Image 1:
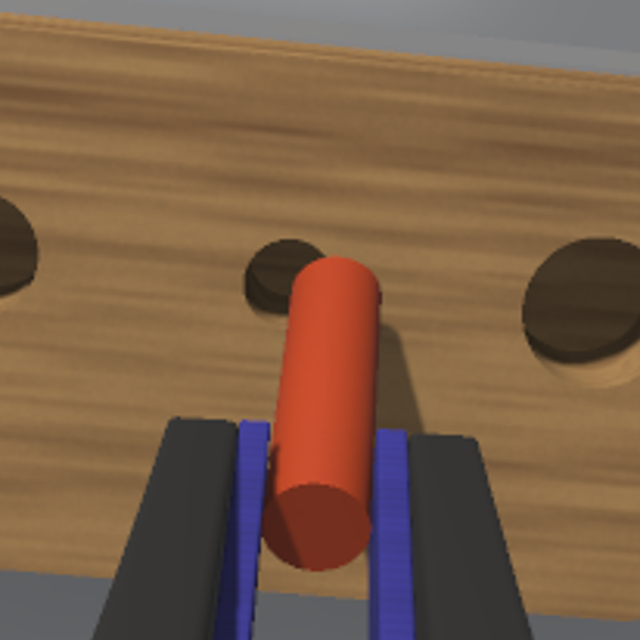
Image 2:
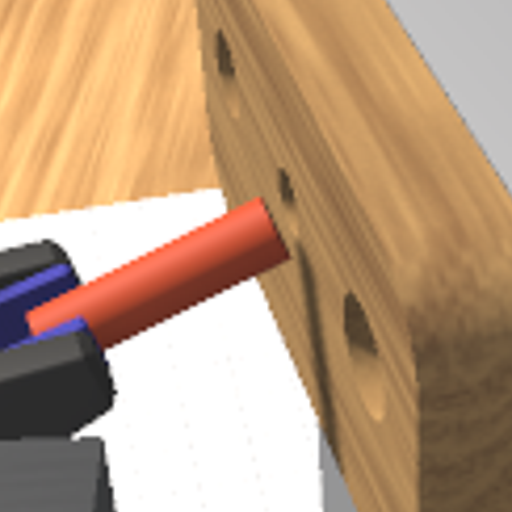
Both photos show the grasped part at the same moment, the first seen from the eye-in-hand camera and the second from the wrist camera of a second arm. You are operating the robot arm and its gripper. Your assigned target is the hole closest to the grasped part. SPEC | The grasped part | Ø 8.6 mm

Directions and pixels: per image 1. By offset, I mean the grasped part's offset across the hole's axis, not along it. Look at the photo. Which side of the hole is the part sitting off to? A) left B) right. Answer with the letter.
B
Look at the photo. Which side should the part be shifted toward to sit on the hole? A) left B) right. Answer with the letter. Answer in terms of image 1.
A
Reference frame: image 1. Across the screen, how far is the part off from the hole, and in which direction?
4.5 mm to the right
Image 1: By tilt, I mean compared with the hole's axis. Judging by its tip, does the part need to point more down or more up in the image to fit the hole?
down
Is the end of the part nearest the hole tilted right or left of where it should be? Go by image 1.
right
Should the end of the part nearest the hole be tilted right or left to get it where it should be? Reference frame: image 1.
left
